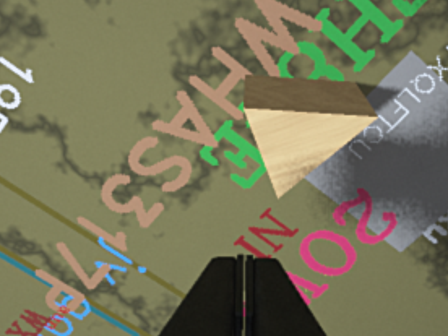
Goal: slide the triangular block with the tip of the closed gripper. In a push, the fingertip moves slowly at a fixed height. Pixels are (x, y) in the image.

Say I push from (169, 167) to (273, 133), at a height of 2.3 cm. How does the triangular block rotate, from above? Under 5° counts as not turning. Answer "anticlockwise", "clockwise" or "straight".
straight

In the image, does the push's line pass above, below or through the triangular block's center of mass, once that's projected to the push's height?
Through it

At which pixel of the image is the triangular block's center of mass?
(294, 121)
